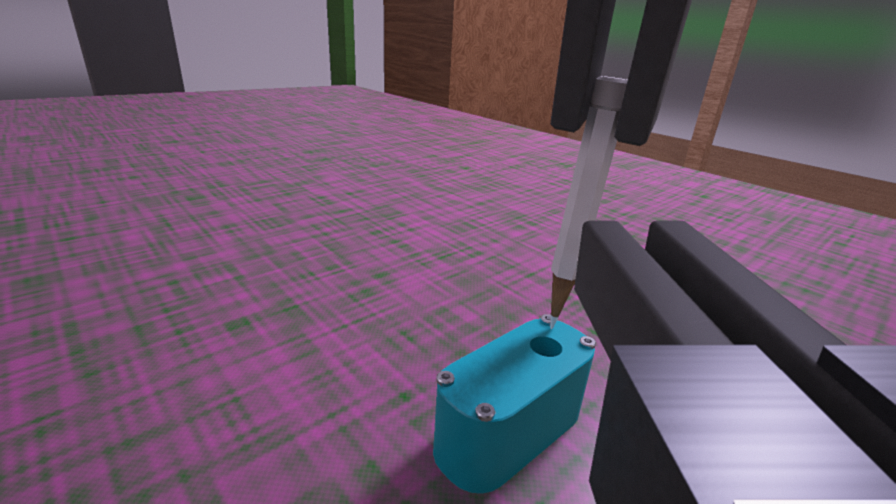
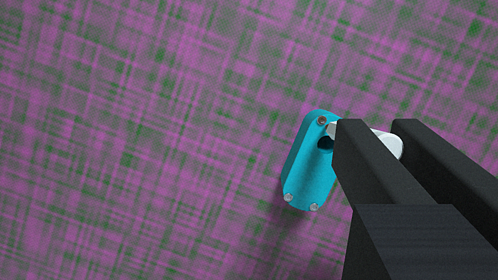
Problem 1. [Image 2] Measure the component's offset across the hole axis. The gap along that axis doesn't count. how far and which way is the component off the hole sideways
1.4 mm left
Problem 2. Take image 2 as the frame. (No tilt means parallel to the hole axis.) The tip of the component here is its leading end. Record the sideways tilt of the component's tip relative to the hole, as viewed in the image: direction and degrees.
Left, 2°
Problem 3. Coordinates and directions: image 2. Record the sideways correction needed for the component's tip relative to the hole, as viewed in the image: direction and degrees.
Right, 2°
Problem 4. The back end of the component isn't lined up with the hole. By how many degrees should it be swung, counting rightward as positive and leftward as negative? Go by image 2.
-2°
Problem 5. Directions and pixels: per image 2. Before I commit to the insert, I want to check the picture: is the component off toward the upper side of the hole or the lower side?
It's off toward the upper side in the picture.
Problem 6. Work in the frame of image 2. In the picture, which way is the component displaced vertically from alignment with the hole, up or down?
Up
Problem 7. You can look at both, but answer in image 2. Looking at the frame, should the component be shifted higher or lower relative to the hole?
Lower
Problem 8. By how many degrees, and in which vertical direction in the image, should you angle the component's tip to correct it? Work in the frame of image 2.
4° up
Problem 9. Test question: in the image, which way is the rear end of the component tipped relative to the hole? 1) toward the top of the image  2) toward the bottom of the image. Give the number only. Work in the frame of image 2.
1
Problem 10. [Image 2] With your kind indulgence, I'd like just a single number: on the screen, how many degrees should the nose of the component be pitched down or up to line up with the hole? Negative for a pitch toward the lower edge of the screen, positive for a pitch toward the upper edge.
+4°
